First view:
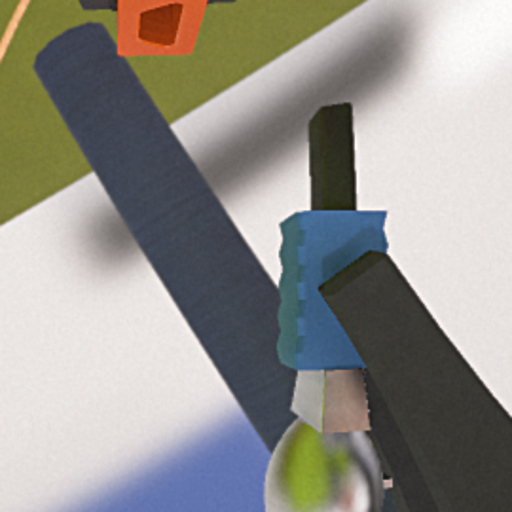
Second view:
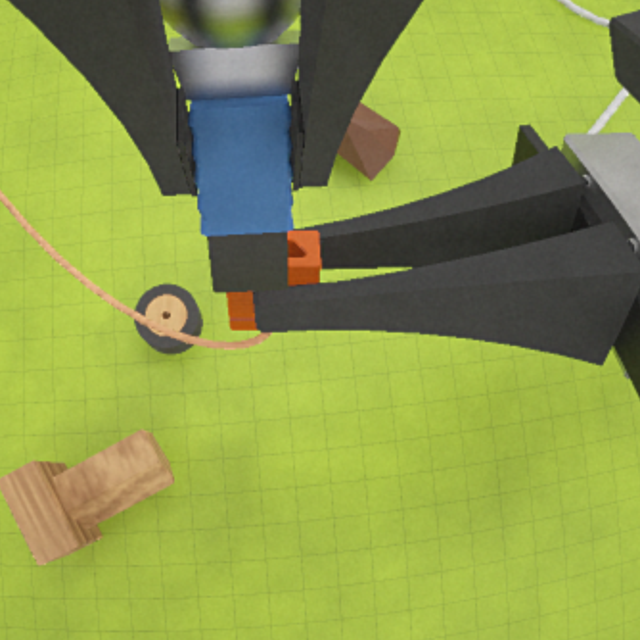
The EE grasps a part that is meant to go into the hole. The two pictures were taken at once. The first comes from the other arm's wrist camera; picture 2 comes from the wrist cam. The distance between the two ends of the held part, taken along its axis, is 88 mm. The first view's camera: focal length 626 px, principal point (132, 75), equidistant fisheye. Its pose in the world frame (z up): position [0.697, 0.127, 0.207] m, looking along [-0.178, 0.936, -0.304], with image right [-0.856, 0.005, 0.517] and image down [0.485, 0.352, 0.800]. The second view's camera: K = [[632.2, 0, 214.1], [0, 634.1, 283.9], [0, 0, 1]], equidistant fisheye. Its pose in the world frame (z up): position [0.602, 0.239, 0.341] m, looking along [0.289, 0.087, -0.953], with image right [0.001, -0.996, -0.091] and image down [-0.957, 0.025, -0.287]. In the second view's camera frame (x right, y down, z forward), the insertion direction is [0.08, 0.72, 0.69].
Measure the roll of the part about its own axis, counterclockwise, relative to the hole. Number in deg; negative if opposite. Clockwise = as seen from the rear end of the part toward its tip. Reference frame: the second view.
4
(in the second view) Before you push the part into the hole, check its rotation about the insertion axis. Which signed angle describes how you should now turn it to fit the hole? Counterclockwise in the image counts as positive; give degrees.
-4°
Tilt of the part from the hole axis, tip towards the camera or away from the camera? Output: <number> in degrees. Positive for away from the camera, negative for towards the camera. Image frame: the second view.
-5
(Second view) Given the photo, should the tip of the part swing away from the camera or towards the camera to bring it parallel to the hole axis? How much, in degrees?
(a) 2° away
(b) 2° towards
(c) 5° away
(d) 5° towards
c
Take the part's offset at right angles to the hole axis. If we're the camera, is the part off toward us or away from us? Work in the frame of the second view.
toward us
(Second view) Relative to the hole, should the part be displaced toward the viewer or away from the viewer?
Away from the viewer
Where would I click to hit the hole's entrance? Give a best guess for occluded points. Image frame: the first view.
(159, 27)
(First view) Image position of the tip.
(327, 115)
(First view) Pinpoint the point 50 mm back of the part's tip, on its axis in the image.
(329, 369)
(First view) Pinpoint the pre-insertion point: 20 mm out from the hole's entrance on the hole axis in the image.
(164, 126)
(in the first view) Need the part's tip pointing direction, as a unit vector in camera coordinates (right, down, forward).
[0.05, -0.94, 0.35]
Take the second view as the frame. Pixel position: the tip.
(250, 284)
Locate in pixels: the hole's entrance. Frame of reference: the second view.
(272, 248)
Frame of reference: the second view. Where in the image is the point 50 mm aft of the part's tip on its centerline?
(238, 86)
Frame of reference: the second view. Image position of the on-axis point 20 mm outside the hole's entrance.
(270, 193)
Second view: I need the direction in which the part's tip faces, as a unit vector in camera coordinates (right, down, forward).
[0.08, 0.77, 0.63]
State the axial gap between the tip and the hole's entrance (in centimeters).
1.8 cm
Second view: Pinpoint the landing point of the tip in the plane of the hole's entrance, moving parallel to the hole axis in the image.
(253, 332)
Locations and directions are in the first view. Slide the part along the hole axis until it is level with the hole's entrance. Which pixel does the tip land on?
(315, 34)
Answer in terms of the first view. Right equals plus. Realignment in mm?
-31 mm
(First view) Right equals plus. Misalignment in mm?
31 mm
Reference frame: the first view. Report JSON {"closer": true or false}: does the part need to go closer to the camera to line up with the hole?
{"closer": true}
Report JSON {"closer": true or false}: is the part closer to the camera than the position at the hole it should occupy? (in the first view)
{"closer": false}
